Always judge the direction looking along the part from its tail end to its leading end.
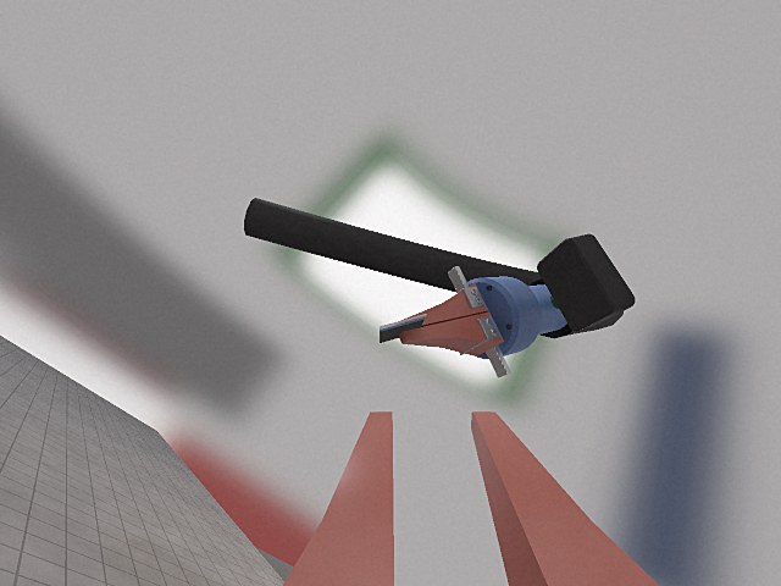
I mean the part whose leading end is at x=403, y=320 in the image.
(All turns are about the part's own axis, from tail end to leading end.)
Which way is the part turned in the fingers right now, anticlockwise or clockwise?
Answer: Anticlockwise
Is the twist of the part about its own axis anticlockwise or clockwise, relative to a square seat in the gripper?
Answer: Anticlockwise
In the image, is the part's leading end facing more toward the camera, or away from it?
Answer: Toward
